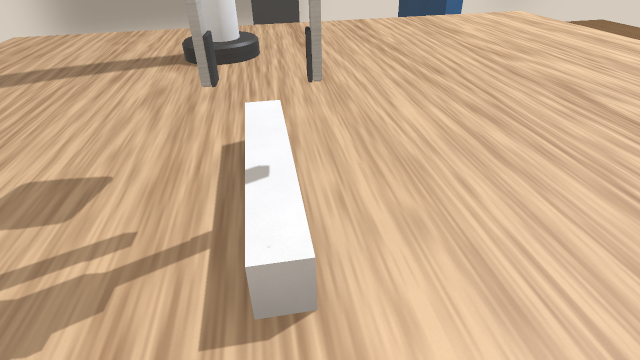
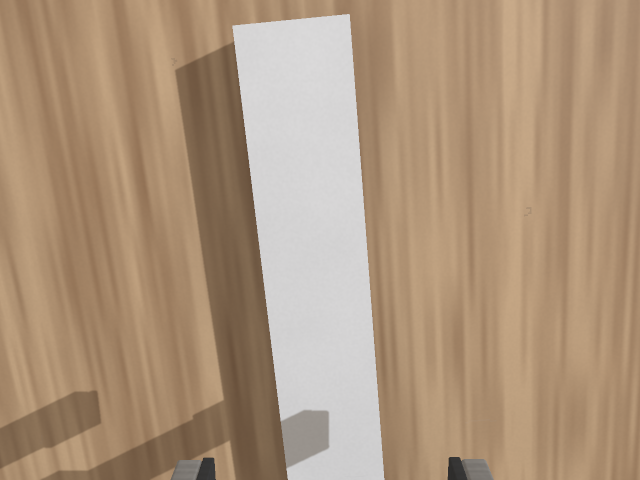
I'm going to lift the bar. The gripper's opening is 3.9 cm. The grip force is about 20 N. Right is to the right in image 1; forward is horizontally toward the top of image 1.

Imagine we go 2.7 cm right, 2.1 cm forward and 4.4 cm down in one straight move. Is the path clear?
No
